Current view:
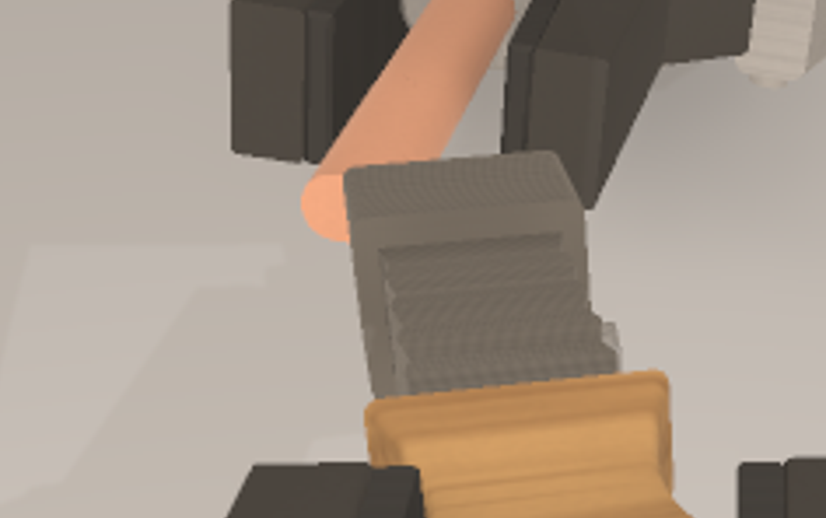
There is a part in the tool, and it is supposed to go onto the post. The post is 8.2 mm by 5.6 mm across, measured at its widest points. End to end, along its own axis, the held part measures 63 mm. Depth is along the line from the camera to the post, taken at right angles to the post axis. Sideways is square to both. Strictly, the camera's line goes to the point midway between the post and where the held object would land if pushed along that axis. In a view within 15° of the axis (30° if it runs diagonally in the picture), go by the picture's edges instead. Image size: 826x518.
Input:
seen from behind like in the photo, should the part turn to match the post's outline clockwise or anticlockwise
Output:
clockwise
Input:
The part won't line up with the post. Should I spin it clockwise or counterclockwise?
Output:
Spin it 9° clockwise.
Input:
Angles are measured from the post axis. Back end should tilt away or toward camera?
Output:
away
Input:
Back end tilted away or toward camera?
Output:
toward
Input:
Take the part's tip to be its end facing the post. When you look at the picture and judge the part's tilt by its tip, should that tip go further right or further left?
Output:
The tip should go further right.
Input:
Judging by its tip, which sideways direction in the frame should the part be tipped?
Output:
Right
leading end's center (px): (459, 245)
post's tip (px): (352, 210)
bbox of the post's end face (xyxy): [301, 174, 403, 245]
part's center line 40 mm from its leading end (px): (525, 459)
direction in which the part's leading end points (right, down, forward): [-0.24, -0.49, 0.84]
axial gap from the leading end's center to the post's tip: 4 mm
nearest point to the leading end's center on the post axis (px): (341, 228)
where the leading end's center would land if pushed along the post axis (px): (467, 226)
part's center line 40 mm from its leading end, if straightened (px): (334, 511)
